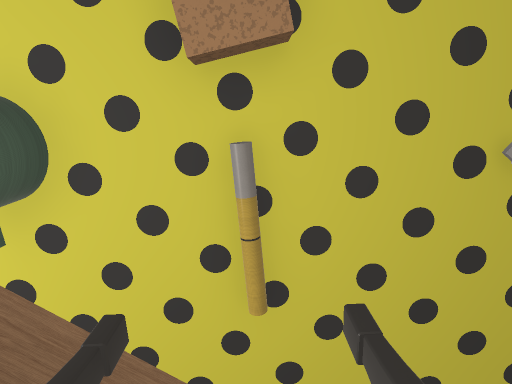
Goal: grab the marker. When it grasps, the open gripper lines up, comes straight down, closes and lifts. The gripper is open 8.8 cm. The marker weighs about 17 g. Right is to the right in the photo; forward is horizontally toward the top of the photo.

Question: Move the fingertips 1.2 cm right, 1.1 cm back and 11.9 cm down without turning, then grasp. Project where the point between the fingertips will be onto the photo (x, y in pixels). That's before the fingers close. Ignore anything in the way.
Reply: (258, 236)

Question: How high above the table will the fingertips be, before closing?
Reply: 0.5 cm

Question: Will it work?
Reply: Yes.
